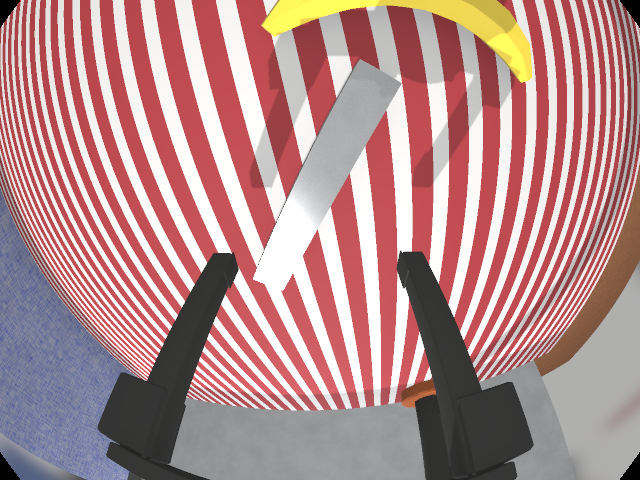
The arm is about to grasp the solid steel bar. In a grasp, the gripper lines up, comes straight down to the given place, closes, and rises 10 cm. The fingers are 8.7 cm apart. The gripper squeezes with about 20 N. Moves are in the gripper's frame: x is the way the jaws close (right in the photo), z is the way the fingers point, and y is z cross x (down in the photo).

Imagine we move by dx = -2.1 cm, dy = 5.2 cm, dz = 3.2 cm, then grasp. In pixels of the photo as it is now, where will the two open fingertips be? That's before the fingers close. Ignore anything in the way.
(239, 287) and (349, 288)

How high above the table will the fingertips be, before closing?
1.0 cm

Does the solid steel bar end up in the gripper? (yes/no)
no

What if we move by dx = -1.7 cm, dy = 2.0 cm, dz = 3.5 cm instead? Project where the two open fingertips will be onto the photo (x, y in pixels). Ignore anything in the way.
(235, 253) and (357, 252)

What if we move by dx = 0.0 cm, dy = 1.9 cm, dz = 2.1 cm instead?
(252, 264) and (385, 263)

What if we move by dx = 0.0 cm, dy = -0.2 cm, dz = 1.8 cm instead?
(244, 239) and (391, 238)

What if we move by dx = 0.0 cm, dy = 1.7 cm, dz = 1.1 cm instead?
(247, 271) and (389, 270)

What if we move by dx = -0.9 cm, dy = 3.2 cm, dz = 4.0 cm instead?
(250, 261) and (366, 261)

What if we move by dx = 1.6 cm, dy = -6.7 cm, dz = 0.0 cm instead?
(242, 129) and (449, 131)

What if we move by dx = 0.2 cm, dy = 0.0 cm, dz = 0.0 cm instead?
(239, 260) and (401, 259)
